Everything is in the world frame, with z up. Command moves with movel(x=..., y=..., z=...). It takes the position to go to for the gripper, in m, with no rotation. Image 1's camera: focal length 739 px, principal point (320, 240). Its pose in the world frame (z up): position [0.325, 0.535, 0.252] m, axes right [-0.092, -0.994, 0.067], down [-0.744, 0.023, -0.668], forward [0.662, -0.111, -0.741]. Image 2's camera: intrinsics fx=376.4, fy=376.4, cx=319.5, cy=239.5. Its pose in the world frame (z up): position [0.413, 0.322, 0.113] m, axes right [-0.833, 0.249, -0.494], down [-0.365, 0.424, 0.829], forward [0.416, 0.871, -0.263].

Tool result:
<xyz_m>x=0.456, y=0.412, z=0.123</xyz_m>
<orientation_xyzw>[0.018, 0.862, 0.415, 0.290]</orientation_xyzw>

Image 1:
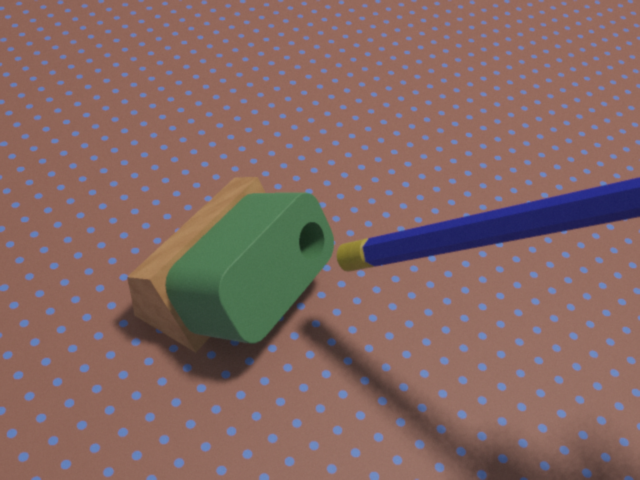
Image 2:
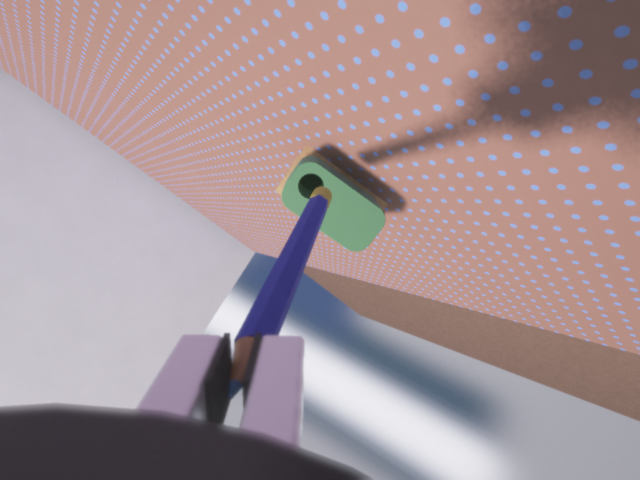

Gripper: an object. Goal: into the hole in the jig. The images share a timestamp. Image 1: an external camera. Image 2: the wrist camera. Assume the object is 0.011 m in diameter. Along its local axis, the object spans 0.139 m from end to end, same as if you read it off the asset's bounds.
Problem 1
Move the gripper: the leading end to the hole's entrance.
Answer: movel(x=0.472, y=0.423, z=0.115)
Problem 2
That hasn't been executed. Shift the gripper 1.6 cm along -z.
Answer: movel(x=0.456, y=0.412, z=0.107)
